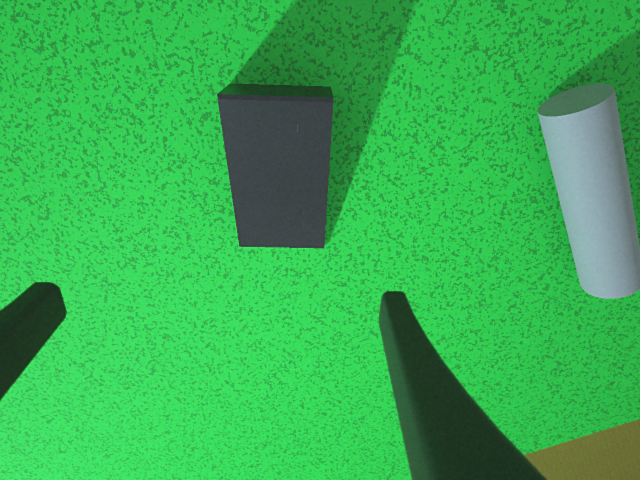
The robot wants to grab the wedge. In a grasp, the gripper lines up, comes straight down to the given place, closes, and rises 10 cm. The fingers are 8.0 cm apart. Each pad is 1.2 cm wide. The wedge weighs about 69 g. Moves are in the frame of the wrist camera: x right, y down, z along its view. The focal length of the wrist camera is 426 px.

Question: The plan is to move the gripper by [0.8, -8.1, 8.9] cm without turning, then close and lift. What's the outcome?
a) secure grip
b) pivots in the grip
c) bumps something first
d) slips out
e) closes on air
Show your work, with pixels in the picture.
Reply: Open fingertips: [197, 96] and [370, 103]
Their height above the table: 1.5 cm
Way in: clear.
The fingers overlap it by 1.7 cm from their tips.
Width at the pads: 4.8 cm
Once gripped, the pads press on it head-on.
Weight: about 69 g
Center of mass: [279, 155], 3.0 cm horizontally from the middle of where it's gripped
The pads can hold that.
Answer: a

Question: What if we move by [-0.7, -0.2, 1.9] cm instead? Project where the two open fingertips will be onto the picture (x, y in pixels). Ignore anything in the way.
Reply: [77, 282] and [346, 289]
